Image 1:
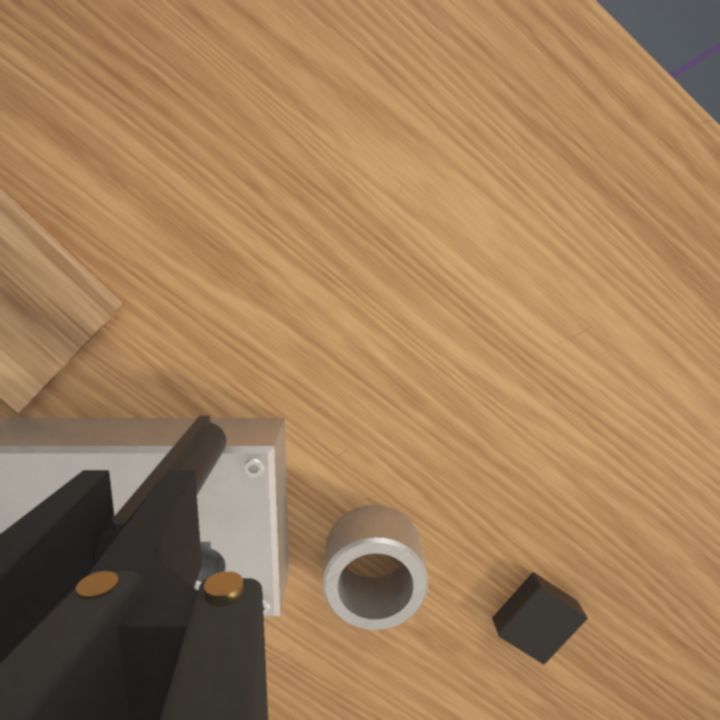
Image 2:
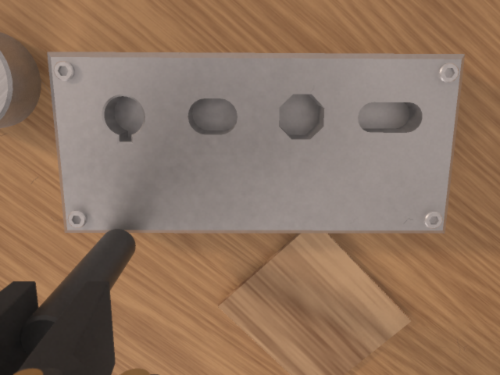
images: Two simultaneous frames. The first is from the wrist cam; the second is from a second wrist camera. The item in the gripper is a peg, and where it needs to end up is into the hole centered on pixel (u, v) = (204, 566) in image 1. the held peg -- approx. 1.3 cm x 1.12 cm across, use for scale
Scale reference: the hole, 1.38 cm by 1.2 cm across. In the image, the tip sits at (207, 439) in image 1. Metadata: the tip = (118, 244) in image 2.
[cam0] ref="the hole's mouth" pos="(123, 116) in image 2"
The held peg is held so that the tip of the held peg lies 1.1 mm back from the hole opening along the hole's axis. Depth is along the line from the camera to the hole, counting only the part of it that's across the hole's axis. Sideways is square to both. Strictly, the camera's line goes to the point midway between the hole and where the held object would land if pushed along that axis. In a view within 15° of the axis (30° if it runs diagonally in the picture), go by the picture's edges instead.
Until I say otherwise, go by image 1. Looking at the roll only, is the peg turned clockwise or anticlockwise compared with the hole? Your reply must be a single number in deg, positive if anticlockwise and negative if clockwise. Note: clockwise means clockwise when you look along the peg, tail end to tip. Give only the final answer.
0.0

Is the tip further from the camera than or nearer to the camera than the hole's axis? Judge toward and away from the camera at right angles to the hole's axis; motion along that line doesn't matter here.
Nearer

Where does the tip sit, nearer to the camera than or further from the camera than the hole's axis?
Nearer

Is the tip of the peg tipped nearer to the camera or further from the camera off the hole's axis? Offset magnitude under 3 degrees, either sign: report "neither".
neither
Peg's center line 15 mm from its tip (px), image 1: (190, 462)
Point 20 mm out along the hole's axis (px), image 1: (183, 613)
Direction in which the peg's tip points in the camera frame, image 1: [-0.01, -0.24, 0.97]
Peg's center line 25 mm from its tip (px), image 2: (93, 278)
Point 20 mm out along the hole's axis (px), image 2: (103, 122)
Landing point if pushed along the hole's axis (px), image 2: (119, 243)
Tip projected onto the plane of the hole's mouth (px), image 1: (208, 438)
